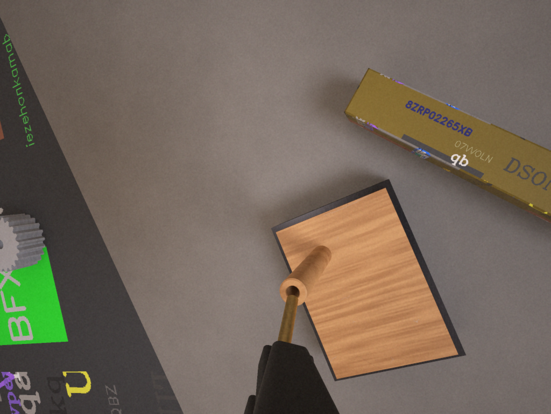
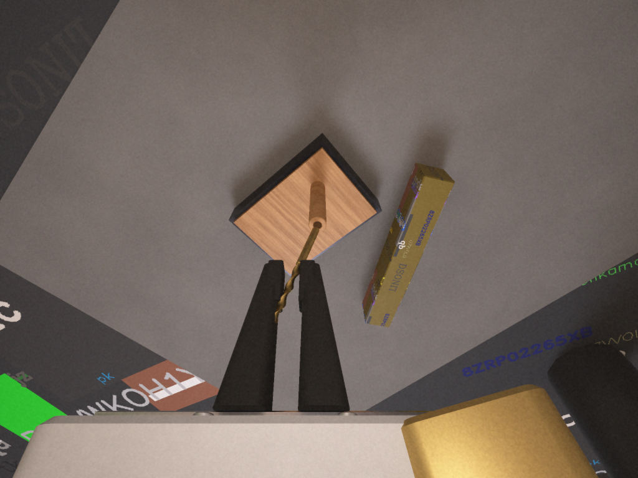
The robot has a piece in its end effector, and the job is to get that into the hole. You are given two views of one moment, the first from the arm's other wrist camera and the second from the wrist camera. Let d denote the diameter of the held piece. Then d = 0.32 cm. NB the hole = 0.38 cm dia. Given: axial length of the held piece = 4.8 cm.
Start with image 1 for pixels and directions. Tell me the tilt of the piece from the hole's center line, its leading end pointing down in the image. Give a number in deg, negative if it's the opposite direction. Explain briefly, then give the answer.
Leading end at (292, 298)
10 mm back along its center line: (287, 327)
If it were straight, that would be at (281, 314)
The difference has a component of 13.7 px down in the image
At about 4.01 px/mm, that's 13.7 / 4.01 = 3.4 mm
Its back end leans asin(3.4 / 10) = 20° that way, so its leading end points up in the image
Answer: -20
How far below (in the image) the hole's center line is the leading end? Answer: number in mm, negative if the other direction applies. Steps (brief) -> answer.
Leading end at (292, 298), hole at (292, 292)
Gap along the axis ≈ 2.1 mm
Pushed straight in, it lands at (294, 295)
Its miss has a component of 2.9 px down in the image
Scale that way ≈ 3.51 px/mm
Offset = 2.9 / 3.51 = 0.8 mm
Answer: 0.8
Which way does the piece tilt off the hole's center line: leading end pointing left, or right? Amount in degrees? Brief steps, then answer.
Leading end at (292, 298)
10 mm back along its center line: (287, 327)
If it were straight, that would be at (281, 314)
The difference has a component of 5.3 px right
At about 4.03 px/mm, that's 5.3 / 4.03 = 1.3 mm
Its back end leans asin(1.3 / 10) = 7° that way, so its leading end points left
Answer: 7° left
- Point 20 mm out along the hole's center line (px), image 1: (266, 325)
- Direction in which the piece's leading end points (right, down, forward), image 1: [0.18, -0.43, 0.88]
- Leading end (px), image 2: (316, 229)
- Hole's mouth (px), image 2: (317, 225)
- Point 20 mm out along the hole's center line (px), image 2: (317, 249)
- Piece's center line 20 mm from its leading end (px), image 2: (300, 262)
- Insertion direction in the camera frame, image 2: [0.00, -0.51, 0.86]
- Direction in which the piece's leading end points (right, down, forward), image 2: [0.29, -0.66, 0.69]
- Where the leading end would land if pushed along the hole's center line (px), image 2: (316, 227)
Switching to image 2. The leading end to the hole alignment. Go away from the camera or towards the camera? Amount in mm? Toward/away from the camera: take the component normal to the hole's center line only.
0.8 mm towards
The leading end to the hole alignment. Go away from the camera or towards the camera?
Towards
